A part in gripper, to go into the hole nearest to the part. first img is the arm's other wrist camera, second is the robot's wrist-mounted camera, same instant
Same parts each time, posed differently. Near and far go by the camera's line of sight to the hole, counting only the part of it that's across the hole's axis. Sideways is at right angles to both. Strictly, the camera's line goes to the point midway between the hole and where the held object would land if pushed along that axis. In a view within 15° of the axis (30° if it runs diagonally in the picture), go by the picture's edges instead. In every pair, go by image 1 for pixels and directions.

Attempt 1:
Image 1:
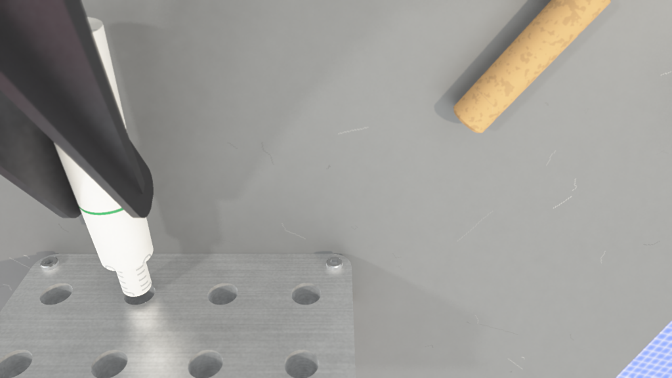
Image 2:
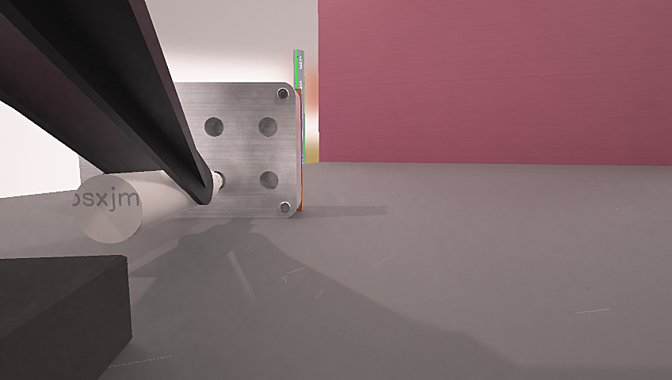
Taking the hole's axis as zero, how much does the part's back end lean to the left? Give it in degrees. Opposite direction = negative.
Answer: 0
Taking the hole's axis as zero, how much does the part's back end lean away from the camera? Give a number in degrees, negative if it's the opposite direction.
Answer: 0

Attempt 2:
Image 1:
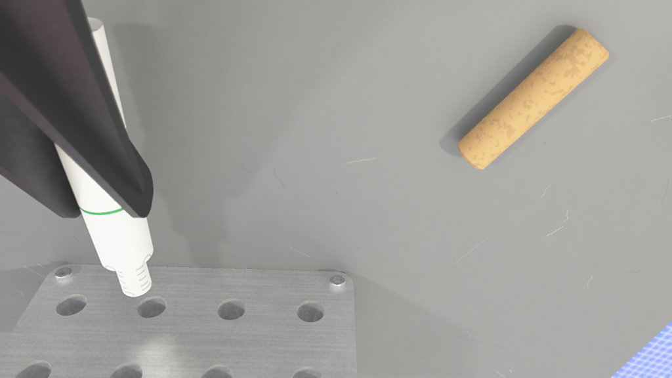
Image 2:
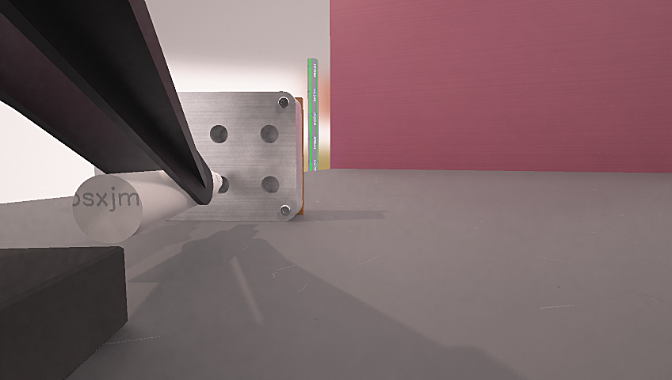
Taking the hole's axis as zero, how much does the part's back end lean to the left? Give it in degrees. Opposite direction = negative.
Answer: 2
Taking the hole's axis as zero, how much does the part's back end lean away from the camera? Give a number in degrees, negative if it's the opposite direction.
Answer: 2

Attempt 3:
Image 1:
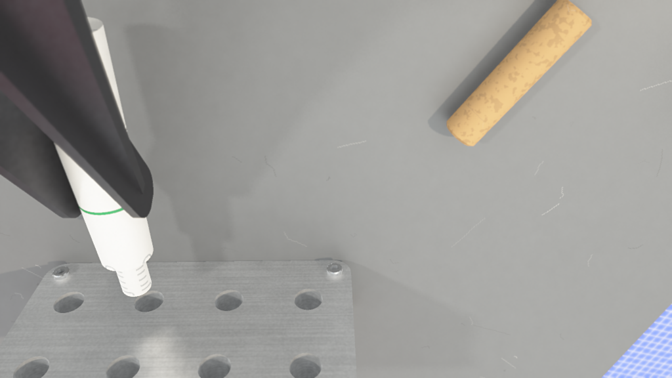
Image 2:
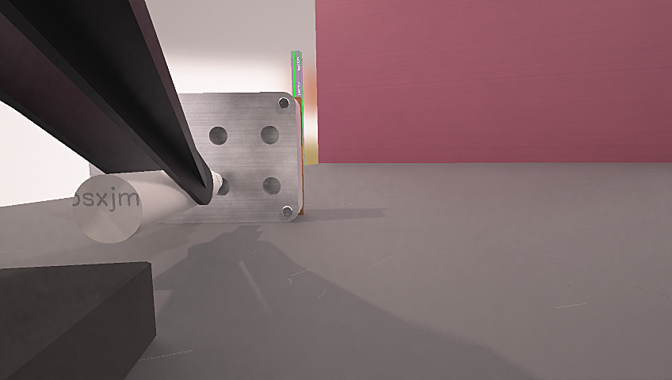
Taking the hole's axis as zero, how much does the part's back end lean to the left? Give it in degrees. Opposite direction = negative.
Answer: 0
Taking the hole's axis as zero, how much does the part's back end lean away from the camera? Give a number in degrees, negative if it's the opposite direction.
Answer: 0

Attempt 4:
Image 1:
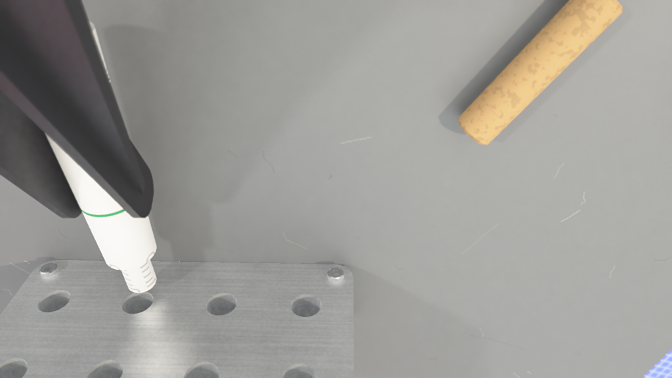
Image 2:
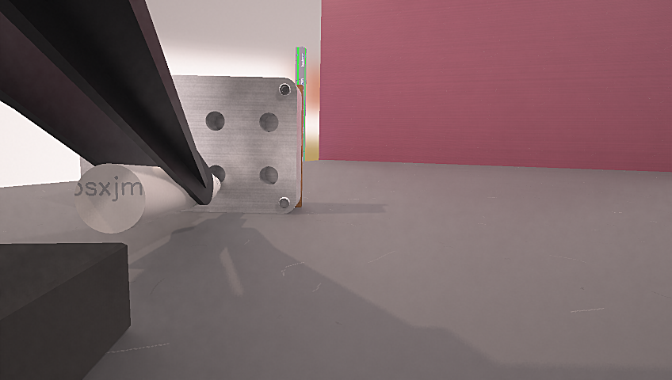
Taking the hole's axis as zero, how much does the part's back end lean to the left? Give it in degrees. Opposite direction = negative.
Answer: 3
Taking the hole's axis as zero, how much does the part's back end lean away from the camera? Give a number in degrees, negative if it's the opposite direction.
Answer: -3
